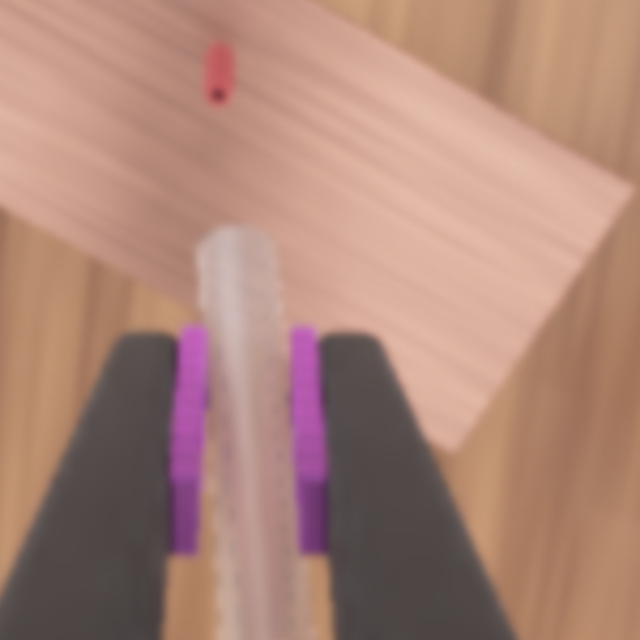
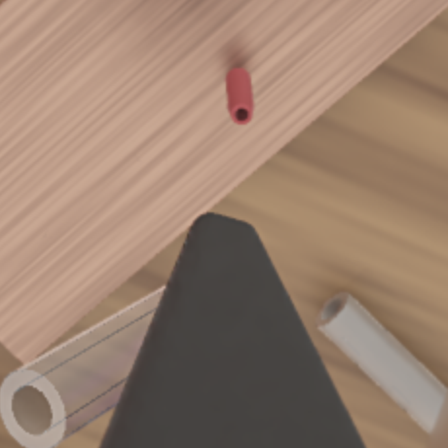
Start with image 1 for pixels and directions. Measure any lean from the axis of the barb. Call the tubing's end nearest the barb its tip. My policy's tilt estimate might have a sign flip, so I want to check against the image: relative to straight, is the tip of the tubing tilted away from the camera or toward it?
The tip is tilted toward the camera.

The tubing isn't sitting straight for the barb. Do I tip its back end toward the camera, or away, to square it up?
Toward

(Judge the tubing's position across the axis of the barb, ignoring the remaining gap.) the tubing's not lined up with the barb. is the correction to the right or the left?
to the left

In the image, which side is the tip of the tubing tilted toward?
Left

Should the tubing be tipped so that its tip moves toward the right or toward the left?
Its tip should move toward the right.
